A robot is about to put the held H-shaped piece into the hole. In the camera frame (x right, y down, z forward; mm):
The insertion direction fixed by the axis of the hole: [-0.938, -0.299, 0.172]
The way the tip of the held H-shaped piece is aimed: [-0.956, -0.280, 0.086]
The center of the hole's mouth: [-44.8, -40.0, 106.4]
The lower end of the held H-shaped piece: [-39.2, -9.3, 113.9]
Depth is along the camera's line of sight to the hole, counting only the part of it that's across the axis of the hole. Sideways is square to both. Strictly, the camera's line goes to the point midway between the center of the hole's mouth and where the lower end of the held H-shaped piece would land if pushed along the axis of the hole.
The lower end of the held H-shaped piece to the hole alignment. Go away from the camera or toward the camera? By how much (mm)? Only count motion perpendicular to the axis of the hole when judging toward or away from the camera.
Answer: 7 mm toward
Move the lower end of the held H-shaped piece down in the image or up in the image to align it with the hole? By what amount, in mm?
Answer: 28 mm up
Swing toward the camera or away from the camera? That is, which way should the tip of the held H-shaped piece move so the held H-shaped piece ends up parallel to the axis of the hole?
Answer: away
